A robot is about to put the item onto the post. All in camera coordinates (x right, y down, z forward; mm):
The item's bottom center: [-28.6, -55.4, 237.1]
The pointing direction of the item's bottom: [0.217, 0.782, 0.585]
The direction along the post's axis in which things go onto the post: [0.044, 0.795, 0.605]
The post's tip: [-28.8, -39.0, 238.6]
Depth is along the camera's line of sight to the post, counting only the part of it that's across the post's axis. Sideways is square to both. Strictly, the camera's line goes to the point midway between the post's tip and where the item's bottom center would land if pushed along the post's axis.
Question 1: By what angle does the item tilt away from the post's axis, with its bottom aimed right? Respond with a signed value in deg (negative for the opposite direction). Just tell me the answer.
10

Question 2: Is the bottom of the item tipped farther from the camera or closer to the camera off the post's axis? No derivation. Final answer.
closer

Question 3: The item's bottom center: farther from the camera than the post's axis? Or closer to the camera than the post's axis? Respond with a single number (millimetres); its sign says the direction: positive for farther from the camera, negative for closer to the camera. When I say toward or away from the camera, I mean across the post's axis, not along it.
8

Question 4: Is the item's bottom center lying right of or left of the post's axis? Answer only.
right
